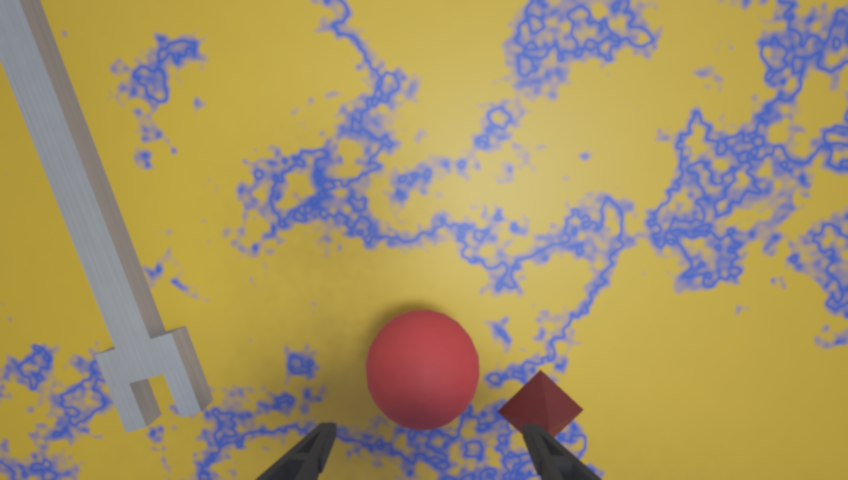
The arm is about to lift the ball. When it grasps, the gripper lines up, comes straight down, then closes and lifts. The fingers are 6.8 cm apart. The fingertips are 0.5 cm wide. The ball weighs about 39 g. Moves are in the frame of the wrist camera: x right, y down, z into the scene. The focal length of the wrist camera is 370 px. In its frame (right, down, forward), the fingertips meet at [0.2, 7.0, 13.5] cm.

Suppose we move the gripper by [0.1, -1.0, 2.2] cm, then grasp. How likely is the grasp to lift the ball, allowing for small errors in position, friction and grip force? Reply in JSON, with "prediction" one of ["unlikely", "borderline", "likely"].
{"prediction": "borderline"}

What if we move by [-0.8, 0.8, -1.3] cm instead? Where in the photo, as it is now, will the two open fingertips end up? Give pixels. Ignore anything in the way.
[304, 473] and [509, 475]

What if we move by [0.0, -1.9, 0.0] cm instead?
[336, 378] and [522, 379]
